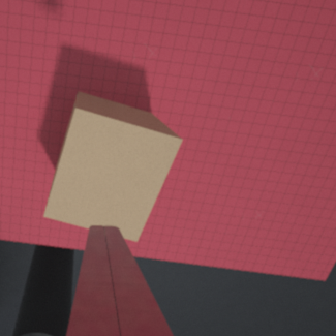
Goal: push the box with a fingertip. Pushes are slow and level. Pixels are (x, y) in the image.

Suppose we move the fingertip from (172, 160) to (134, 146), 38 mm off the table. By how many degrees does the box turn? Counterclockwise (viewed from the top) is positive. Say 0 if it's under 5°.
16

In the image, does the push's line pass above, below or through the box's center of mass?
Above it

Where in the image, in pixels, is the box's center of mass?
(104, 158)

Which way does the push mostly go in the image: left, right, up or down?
left
